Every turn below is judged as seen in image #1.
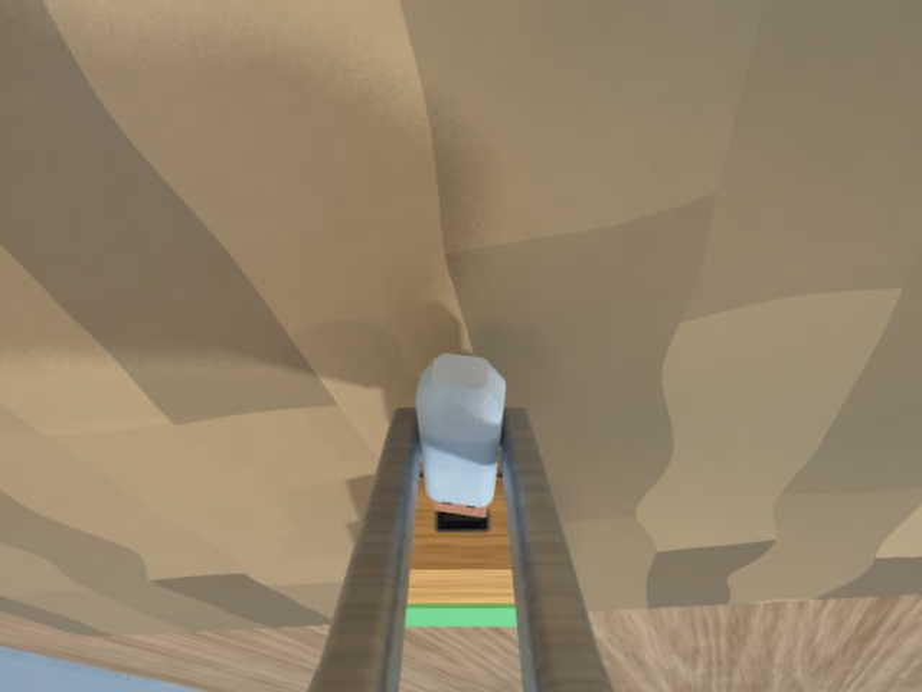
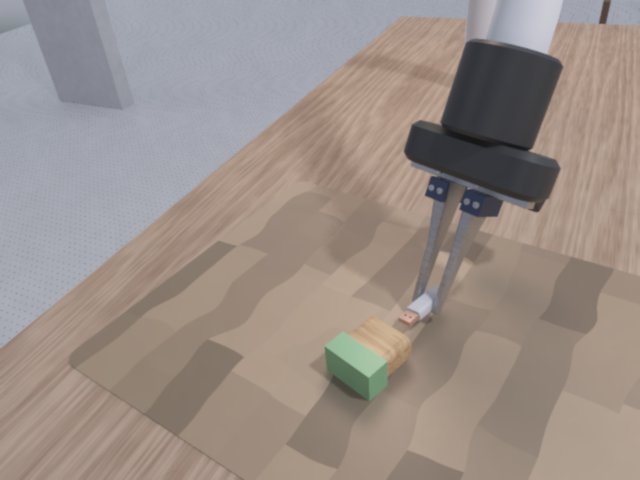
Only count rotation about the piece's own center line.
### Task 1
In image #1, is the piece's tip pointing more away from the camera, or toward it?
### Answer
Away
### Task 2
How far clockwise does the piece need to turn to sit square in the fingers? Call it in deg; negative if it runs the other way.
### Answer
-9
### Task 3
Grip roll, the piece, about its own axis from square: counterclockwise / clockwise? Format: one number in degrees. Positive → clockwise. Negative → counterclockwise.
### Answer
9
